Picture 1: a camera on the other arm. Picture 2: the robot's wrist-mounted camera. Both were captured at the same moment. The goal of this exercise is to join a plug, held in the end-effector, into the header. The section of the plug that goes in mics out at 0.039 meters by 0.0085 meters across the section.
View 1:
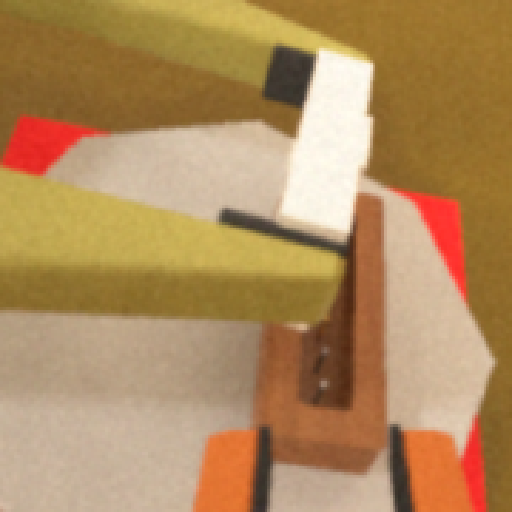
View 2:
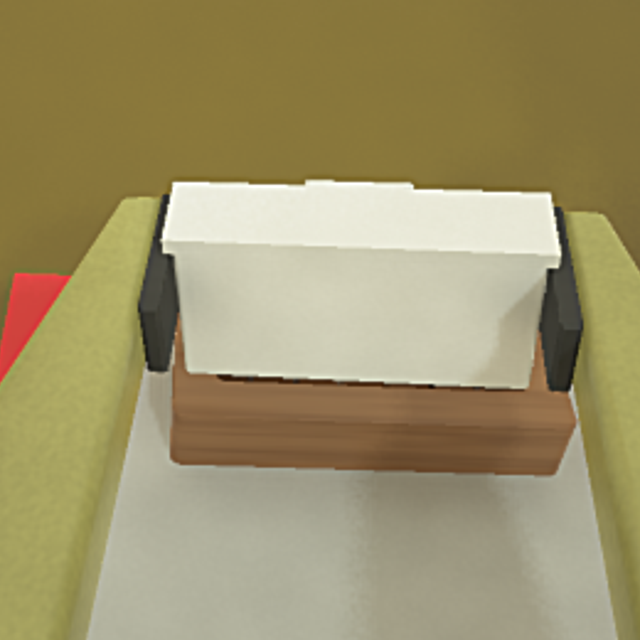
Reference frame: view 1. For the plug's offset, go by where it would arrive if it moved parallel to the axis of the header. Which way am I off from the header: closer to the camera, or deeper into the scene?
Deeper into the scene.
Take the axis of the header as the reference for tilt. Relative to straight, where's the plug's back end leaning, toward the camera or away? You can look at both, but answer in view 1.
It's leaning away from the camera.
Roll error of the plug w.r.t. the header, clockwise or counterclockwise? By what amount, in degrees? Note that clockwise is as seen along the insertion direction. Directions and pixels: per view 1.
clockwise, 7°
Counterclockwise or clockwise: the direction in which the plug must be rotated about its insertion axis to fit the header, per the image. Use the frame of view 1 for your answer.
counterclockwise
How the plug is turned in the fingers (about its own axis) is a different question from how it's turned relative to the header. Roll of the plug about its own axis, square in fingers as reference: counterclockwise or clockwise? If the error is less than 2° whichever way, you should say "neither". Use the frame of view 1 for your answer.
neither
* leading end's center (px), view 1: [298, 231]
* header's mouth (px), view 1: [329, 298]
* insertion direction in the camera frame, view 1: [-0.24, 0.67, 0.71]
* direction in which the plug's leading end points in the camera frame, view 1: [-0.24, 0.75, 0.62]
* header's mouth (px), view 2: [369, 358]
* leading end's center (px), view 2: [355, 352]
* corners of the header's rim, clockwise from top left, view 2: [217, 326], [512, 337], [527, 392], [216, 381]
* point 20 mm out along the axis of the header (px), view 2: [394, 248]
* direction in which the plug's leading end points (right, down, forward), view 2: [0.04, 0.80, 0.60]
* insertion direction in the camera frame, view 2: [-0.08, 0.80, 0.59]
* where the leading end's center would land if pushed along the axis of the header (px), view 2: [343, 411]
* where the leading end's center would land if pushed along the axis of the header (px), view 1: [284, 269]
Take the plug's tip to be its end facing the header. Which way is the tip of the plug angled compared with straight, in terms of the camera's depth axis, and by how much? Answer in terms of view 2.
Away from the camera, 2°
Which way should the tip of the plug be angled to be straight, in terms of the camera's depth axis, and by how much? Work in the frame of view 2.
Toward the camera, 2°
